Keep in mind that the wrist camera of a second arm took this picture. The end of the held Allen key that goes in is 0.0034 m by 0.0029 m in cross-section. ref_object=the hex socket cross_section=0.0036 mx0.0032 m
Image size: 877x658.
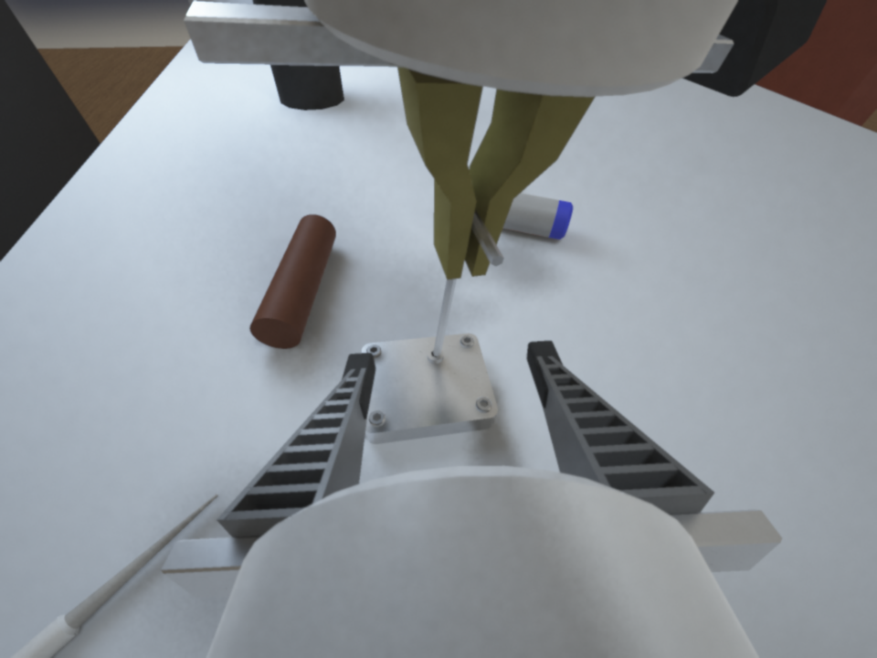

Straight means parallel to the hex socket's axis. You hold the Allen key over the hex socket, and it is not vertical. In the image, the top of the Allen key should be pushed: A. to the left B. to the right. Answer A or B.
A
